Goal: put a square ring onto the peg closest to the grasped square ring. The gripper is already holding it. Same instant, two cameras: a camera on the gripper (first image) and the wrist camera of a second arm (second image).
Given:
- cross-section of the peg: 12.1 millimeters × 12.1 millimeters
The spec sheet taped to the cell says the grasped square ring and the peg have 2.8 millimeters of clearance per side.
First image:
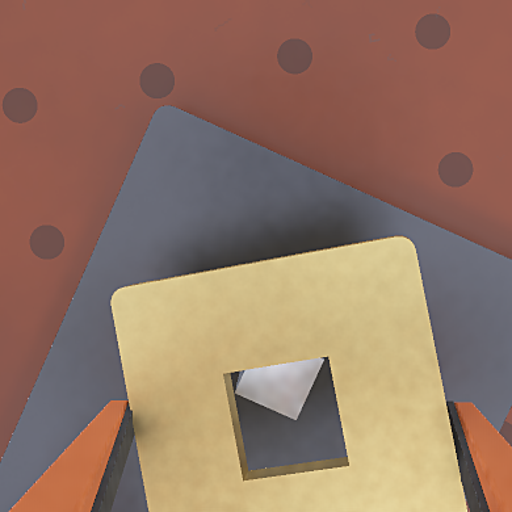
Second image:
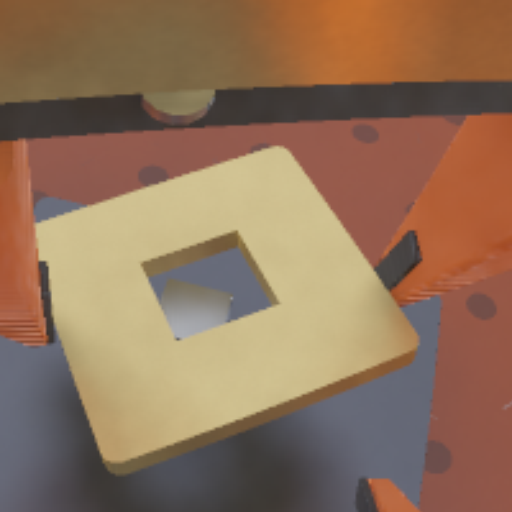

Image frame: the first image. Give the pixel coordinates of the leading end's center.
(289, 411)

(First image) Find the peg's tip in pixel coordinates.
(279, 376)

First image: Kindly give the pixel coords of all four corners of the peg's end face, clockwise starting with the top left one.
(262, 332), (324, 359), (296, 420), (234, 393)

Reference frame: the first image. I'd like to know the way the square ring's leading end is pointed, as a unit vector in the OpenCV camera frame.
[0.14, 0.01, 0.99]

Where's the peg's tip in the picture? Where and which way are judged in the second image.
(192, 312)

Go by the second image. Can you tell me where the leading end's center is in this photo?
(210, 299)

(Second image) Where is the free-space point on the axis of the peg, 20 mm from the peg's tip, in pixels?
(201, 238)

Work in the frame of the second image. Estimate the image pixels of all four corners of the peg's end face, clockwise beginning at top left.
(168, 277), (233, 294), (217, 348), (149, 330)

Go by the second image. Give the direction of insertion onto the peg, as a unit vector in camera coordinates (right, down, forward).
[-0.03, 0.65, 0.76]

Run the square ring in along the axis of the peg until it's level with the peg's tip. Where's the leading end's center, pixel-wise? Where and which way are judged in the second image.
(205, 326)

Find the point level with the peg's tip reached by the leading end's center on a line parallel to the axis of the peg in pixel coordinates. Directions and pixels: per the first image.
(289, 394)

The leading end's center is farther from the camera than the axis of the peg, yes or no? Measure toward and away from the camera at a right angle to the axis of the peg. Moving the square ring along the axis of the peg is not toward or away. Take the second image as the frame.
no

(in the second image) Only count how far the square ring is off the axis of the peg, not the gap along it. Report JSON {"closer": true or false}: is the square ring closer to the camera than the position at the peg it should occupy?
{"closer": true}

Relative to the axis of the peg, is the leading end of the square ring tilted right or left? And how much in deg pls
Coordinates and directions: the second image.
right, 9°

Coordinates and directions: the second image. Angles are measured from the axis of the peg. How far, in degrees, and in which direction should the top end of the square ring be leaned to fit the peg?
9° to the right

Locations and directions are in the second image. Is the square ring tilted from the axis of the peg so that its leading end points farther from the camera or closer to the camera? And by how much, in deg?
closer, 1°

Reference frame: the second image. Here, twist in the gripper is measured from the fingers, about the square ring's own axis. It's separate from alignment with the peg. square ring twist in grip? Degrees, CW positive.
-11°

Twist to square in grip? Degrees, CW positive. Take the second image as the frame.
+11°

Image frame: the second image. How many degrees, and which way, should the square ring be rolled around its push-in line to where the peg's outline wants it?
36° clockwise.

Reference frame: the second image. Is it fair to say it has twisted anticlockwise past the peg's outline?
Yes
